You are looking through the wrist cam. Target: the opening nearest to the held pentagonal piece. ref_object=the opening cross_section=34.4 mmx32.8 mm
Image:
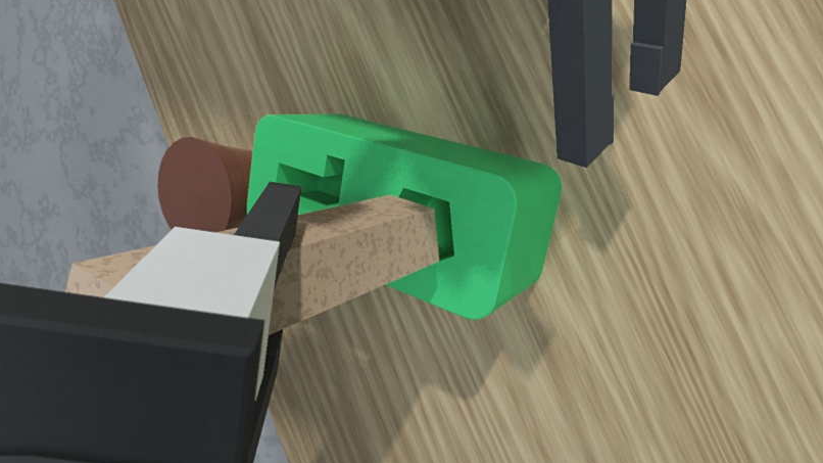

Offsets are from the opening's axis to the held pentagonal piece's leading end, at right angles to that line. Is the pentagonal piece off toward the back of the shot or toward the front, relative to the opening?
Toward the front
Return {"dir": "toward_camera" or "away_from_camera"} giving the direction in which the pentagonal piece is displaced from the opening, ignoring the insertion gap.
{"dir": "toward_camera"}
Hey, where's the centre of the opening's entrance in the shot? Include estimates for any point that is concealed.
(419, 229)
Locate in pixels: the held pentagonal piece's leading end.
(405, 235)
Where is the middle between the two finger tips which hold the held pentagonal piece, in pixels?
(274, 278)
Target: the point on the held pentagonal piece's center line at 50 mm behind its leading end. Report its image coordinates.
(324, 262)
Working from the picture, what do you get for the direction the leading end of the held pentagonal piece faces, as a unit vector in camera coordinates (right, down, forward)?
[0.57, -0.12, 0.81]
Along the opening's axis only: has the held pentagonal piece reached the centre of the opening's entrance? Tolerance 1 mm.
No
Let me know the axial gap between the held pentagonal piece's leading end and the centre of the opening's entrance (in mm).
13 mm
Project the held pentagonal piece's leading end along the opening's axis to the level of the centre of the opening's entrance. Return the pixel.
(421, 230)
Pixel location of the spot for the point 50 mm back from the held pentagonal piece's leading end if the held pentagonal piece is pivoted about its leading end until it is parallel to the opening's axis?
(324, 262)
